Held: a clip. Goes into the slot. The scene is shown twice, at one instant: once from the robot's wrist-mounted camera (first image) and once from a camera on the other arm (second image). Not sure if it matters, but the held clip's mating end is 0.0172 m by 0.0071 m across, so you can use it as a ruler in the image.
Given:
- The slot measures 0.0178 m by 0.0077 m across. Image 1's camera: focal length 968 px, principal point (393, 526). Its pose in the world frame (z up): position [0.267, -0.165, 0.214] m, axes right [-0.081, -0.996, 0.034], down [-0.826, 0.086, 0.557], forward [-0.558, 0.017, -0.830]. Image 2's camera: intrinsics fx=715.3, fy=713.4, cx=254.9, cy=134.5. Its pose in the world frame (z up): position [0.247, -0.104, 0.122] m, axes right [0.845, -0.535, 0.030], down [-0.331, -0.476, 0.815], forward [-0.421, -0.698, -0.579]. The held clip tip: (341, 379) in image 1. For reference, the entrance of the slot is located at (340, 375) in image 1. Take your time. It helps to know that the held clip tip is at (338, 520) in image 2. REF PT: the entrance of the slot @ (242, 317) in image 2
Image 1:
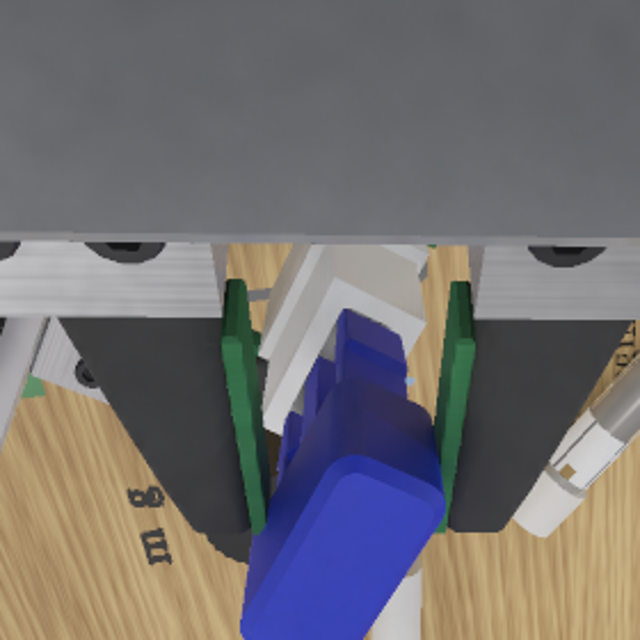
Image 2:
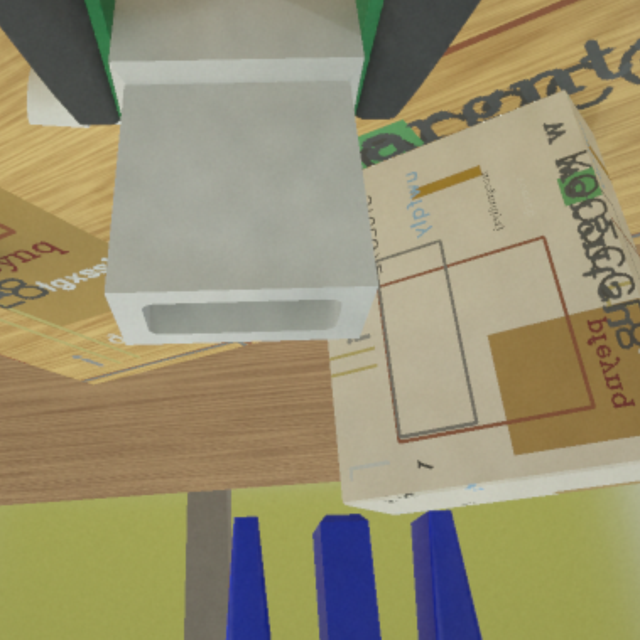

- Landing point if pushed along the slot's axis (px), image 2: (319, 302)
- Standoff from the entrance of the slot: 1.70 cm
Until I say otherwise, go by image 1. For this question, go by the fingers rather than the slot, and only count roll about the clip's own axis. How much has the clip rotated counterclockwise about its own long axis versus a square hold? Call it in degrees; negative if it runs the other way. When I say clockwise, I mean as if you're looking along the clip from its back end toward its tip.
-27
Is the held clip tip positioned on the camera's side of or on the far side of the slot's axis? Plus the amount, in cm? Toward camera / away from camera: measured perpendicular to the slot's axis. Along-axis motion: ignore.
0.75 cm to the camera's side
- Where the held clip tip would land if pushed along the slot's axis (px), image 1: (342, 321)
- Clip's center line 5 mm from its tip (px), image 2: (345, 599)
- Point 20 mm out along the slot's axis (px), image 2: (248, 572)
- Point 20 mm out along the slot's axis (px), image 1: (339, 451)
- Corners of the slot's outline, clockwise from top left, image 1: (344, 304), (398, 331), (337, 440), (285, 417)
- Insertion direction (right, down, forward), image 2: [-0.03, -0.82, 0.57]
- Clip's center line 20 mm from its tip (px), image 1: (340, 471)
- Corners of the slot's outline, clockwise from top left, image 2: (139, 304), (343, 298), (335, 329), (150, 335)
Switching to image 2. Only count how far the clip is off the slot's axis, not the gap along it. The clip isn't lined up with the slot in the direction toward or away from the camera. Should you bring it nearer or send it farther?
Farther
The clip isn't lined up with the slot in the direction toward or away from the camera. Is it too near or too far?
Too near
